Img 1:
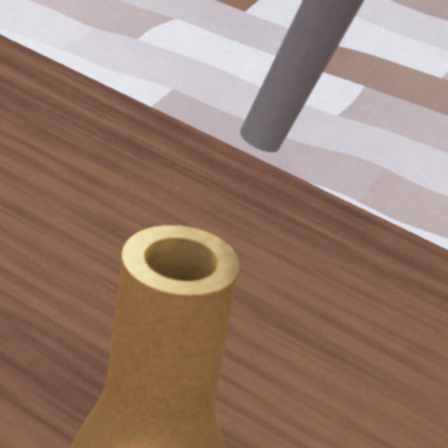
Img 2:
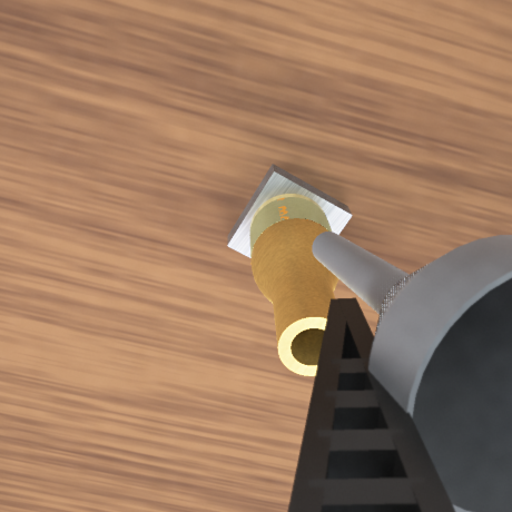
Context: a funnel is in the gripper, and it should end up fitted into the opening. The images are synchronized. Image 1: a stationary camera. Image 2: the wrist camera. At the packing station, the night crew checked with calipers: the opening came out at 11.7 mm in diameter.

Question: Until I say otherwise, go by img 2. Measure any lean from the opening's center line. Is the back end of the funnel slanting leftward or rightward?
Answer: It slants rightward.
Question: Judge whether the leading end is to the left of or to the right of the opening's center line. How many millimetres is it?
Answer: right, 9.3 mm
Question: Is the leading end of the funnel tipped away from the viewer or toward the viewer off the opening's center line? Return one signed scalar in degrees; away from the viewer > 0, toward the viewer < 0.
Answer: 3.9
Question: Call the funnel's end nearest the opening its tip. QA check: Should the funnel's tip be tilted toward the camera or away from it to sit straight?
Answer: The tip should be tilted 3.9° toward the camera.
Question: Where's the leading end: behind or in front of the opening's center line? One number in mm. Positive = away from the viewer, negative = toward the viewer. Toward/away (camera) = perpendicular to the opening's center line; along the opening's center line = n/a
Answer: -30.0
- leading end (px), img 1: [259, 139]
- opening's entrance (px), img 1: [180, 259]
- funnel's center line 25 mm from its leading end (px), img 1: [327, 10]
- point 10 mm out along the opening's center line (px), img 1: [189, 205]
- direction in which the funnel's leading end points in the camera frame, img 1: [-0.35, 0.73, 0.58]
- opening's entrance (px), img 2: [313, 347]
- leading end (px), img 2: [327, 246]
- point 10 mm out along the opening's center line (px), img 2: [317, 370]
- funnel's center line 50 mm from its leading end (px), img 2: [457, 339]
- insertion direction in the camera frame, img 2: [0.00, -0.41, 0.91]
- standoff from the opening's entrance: 5.8 mm
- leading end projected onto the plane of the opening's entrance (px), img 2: [323, 236]
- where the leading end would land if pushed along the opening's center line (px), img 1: [254, 168]
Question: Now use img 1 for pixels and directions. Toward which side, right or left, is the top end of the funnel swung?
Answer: right
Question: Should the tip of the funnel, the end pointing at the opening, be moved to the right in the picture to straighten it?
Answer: Yes
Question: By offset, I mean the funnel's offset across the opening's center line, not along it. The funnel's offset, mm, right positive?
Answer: 9.3 mm
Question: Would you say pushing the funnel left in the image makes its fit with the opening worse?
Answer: No
